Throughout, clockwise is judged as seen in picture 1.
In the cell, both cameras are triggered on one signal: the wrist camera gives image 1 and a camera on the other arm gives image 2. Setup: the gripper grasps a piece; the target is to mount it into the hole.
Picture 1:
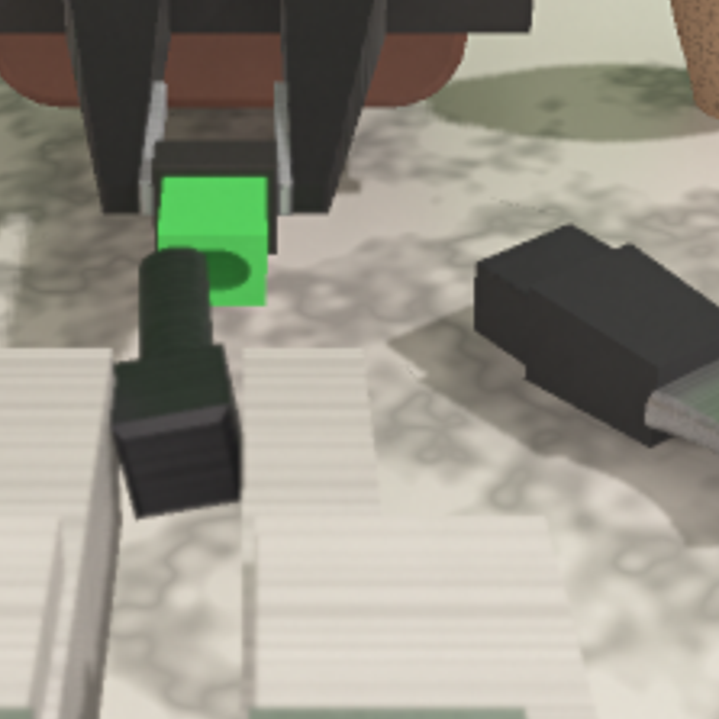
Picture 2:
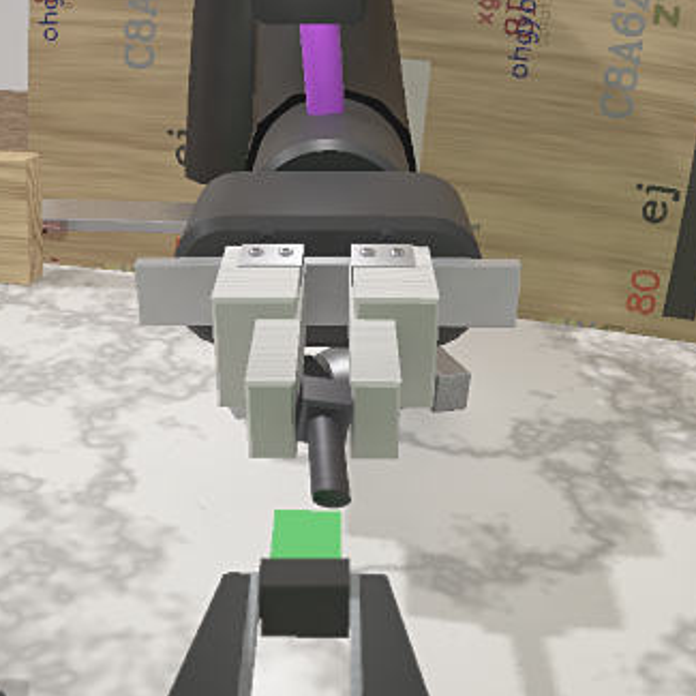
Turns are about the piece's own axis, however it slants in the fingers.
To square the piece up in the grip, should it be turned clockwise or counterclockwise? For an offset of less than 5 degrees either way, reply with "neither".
clockwise

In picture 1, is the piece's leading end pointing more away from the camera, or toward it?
away

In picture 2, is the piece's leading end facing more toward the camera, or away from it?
toward
